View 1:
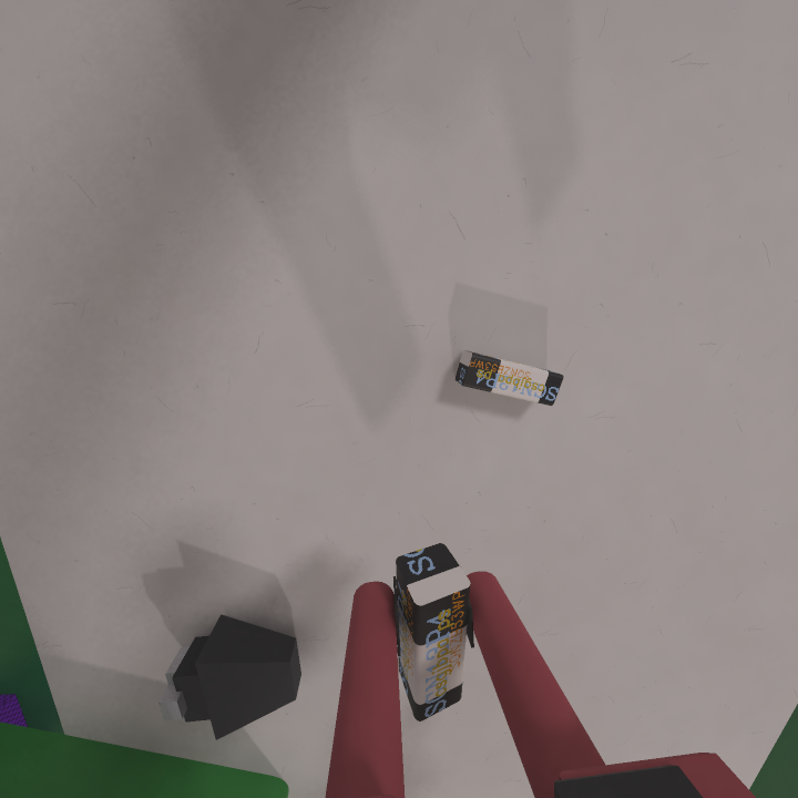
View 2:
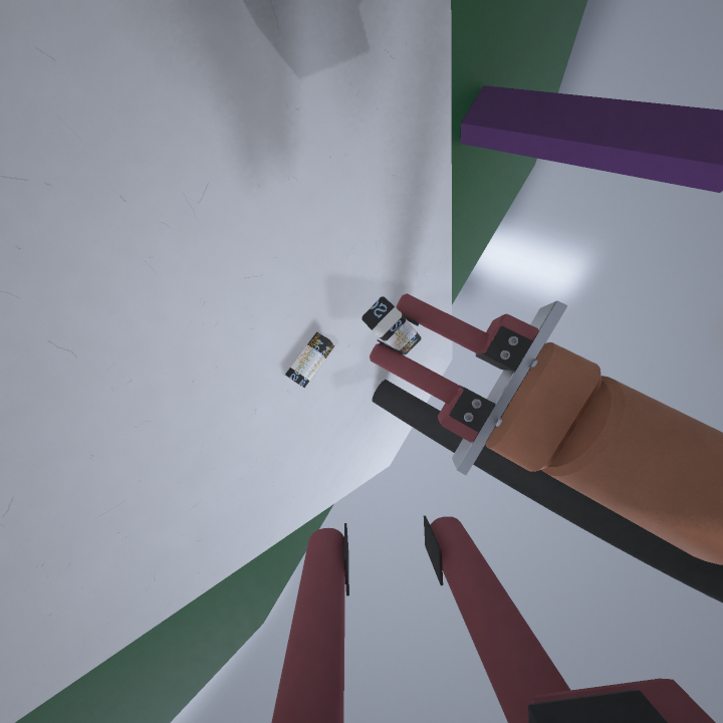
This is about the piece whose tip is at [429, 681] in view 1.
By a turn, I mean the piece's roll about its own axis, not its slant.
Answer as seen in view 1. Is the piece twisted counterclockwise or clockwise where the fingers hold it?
counterclockwise
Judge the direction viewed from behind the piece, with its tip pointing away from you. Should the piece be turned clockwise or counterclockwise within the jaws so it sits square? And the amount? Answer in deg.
17° clockwise
